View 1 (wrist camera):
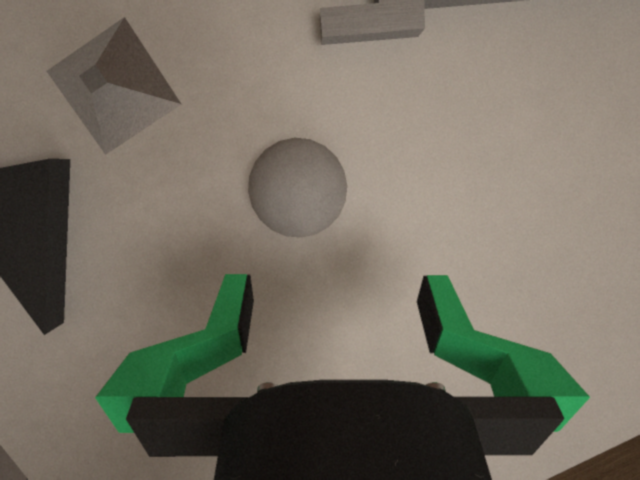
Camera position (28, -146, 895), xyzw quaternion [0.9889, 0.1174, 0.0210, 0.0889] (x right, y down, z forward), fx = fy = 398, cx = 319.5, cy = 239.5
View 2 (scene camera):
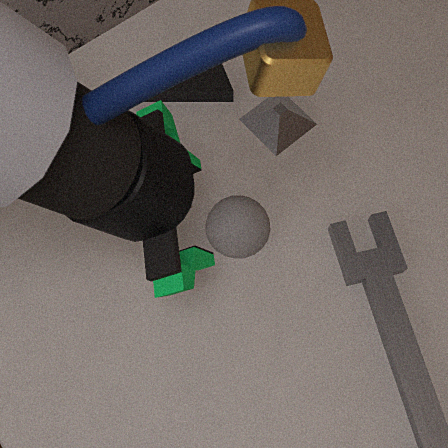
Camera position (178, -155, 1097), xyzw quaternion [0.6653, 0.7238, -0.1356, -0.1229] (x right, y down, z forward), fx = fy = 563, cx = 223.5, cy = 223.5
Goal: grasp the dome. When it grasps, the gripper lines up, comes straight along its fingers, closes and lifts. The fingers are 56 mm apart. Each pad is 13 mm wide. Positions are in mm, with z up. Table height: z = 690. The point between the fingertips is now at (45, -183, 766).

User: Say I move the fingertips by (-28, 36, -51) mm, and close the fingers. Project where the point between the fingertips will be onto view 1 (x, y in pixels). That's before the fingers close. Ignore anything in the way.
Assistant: (288, 163)

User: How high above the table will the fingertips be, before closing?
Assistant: 25 mm

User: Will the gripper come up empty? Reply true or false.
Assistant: true

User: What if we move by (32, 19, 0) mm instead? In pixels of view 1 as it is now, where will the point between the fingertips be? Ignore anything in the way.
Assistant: (443, 256)

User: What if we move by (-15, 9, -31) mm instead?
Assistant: (300, 236)

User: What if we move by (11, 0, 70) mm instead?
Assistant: (425, 429)

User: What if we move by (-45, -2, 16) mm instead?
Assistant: (186, 275)
